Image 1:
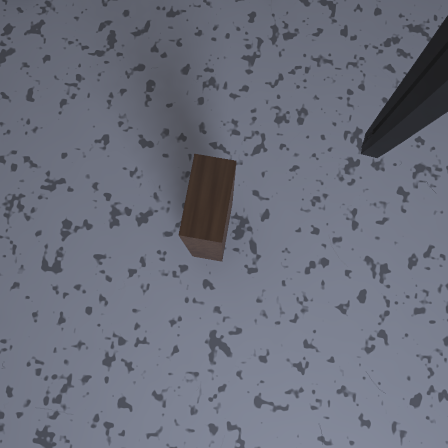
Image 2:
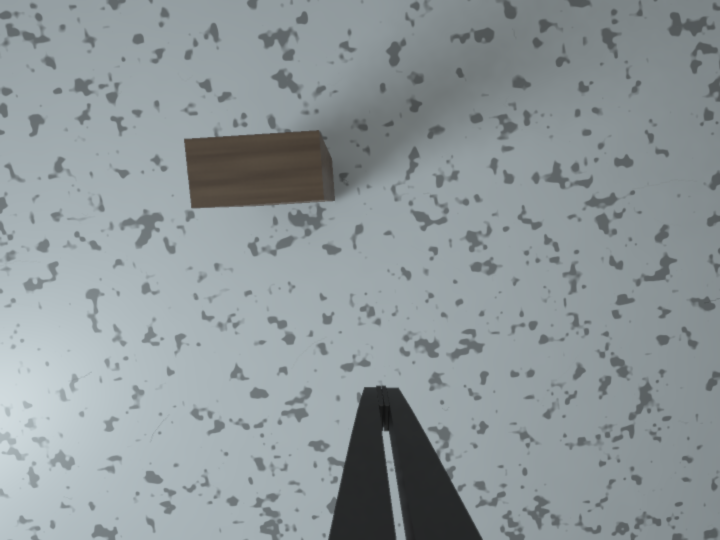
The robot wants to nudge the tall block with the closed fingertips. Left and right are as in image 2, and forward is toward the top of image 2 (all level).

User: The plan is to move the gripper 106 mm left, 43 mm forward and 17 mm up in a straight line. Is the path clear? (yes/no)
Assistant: yes
